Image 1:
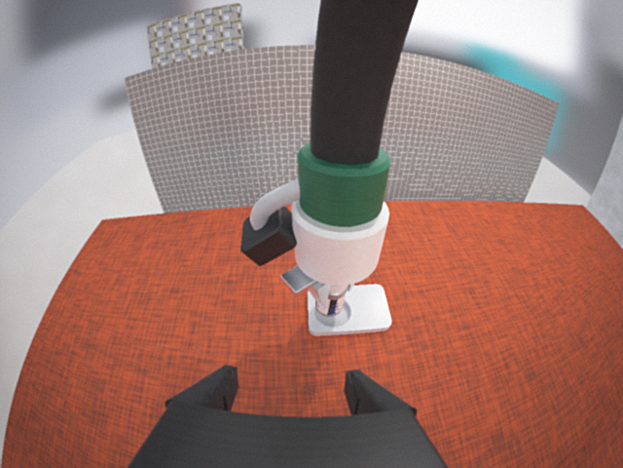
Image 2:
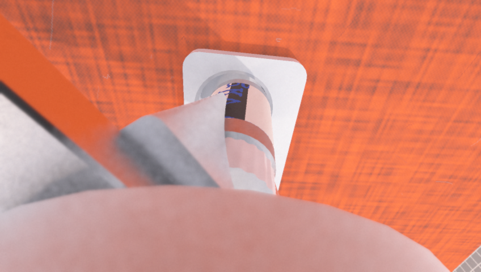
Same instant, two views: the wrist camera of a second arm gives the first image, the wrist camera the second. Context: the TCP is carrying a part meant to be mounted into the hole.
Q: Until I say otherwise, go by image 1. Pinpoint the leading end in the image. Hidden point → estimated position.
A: (328, 305)
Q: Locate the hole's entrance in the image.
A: (333, 311)
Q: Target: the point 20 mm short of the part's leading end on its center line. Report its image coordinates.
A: (330, 296)
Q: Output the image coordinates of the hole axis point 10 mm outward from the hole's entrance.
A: (333, 306)
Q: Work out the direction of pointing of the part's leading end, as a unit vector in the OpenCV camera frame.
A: [-0.04, 0.71, 0.70]
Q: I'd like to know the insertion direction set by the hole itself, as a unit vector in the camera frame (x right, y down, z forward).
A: [0.01, 0.75, 0.66]
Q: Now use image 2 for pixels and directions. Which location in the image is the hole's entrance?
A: (233, 109)
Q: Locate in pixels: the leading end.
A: (239, 107)
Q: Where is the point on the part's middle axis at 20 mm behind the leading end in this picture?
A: (236, 127)
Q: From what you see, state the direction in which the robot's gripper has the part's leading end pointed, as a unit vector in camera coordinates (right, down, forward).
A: [0.06, -0.55, 0.83]
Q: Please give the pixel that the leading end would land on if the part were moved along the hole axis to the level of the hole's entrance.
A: (239, 101)
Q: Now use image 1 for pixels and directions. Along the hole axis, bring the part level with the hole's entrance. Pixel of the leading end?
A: (328, 309)
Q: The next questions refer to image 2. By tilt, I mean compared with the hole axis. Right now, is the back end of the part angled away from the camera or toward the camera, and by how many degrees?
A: Away from the camera, 2 degrees
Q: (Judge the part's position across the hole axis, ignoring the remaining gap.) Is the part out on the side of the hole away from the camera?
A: No
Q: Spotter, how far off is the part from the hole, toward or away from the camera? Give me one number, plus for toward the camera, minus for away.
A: +5.1 mm
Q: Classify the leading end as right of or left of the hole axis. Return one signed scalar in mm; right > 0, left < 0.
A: 3.0
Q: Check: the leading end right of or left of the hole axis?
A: Right
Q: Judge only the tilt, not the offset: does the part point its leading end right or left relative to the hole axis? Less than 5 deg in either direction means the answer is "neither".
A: neither
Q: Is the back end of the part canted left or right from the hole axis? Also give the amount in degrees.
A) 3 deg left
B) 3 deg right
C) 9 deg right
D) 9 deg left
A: A
